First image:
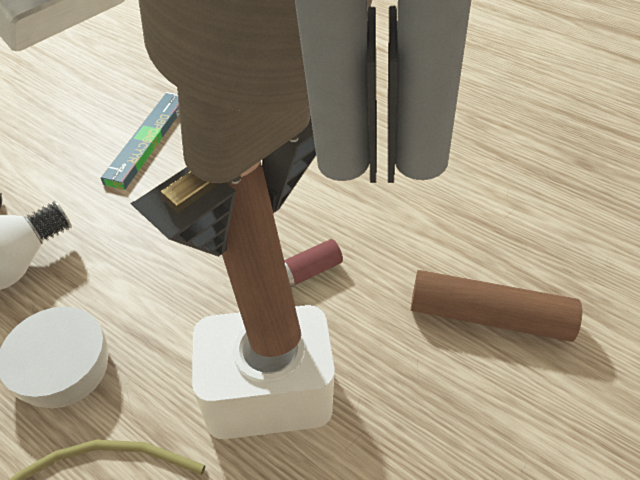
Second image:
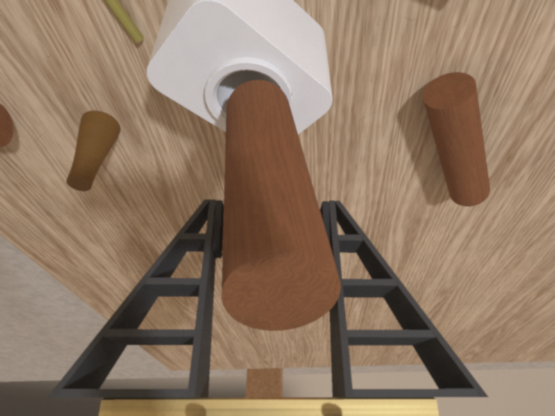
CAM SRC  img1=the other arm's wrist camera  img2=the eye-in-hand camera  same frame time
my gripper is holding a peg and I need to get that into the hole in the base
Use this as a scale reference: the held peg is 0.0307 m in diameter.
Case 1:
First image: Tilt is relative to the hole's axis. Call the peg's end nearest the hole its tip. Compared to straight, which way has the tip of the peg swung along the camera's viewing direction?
Toward the camera

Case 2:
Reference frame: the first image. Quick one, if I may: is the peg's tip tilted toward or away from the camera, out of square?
Toward

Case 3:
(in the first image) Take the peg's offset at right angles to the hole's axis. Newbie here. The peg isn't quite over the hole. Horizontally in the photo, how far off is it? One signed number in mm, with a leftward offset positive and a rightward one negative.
-4.6 mm

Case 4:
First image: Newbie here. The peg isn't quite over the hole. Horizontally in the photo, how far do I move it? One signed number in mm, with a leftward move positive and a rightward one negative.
+4.6 mm

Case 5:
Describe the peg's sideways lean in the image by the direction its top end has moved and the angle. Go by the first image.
Left, 7°

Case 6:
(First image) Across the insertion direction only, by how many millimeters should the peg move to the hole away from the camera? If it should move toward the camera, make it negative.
-2.2 mm

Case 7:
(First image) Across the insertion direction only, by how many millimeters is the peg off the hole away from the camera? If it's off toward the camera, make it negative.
+2.2 mm
